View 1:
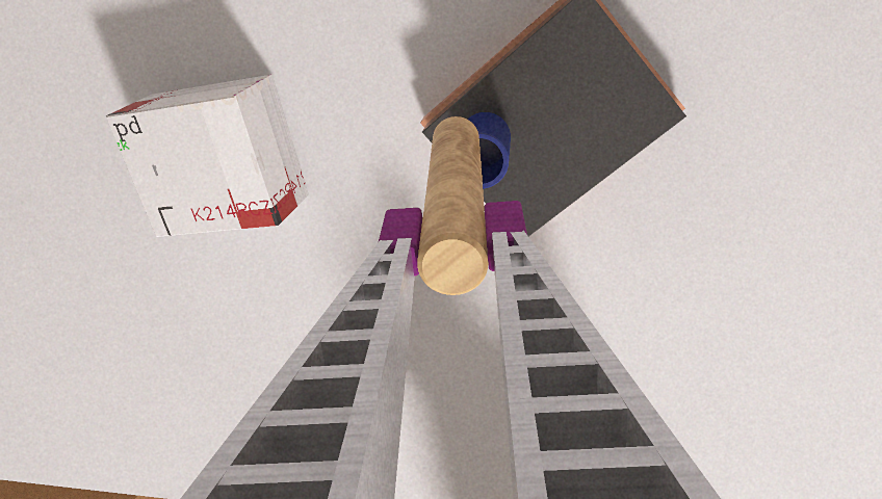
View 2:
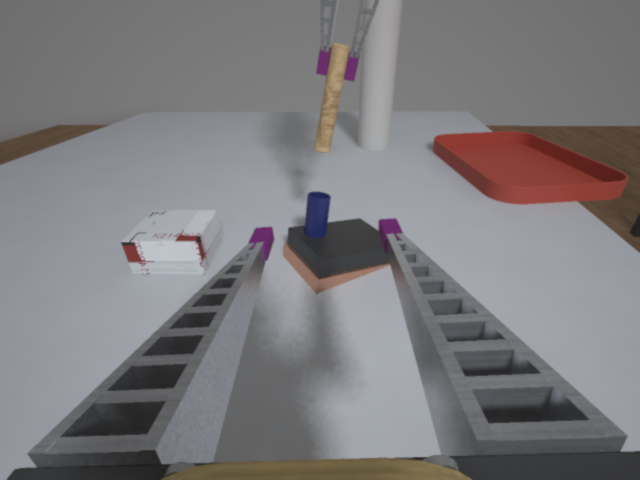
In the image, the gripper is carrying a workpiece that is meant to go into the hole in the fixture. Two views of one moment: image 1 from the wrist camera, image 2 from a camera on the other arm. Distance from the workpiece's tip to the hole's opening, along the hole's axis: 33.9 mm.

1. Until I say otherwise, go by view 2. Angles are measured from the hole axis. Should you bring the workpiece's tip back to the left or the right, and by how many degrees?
The right, 4°

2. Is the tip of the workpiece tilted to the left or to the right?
The tip is tilted to the left.

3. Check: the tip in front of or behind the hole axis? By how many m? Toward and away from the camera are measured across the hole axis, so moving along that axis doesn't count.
behind, 0.0167 m

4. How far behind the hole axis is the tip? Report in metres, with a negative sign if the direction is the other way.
+0.0167

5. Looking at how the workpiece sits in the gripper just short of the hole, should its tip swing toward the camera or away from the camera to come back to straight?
Its tip should swing 5° toward the camera.

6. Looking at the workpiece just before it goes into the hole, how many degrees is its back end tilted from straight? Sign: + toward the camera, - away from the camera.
+5°

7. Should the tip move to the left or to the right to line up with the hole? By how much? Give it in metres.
right, 0.0023 m

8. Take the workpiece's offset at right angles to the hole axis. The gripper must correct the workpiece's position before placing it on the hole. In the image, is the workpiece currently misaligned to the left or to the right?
To the left
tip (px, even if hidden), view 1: (455, 138)
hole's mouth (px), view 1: (479, 161)
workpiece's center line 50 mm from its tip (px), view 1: (454, 205)
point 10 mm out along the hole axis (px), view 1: (477, 169)
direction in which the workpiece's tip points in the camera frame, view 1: [0.03, -0.44, 0.90]
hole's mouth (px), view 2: (319, 195)
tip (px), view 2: (321, 150)
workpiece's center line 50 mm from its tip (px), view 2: (333, 87)
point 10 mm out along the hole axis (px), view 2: (320, 183)
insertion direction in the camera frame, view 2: [-0.11, 0.89, 0.44]
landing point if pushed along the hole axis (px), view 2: (317, 188)
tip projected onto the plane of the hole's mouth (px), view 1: (465, 114)

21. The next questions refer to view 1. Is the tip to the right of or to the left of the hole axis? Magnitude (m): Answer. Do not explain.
left, 0.0052 m

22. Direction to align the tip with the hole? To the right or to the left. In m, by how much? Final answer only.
right, 0.0052 m
